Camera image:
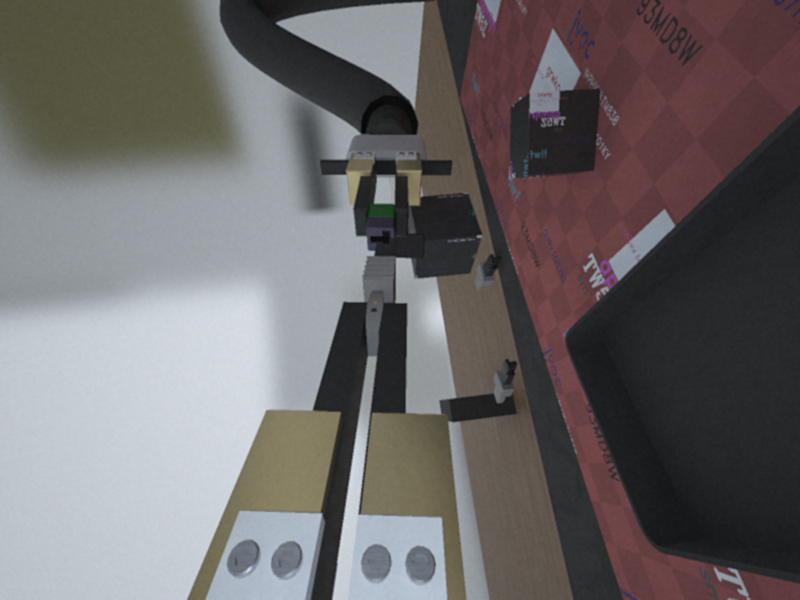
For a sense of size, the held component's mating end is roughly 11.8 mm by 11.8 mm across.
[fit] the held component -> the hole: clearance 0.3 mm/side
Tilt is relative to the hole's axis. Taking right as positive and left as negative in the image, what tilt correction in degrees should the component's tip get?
-2°
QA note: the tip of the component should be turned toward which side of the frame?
Left
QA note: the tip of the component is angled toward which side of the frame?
Right
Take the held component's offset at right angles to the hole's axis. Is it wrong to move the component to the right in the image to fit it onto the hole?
Yes
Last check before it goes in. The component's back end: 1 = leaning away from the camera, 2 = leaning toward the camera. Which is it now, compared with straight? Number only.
2
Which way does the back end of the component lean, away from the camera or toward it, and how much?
Toward the camera, 7 degrees.
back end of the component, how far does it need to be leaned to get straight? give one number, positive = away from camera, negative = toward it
+7°
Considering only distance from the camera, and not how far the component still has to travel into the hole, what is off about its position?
It is too close to the camera
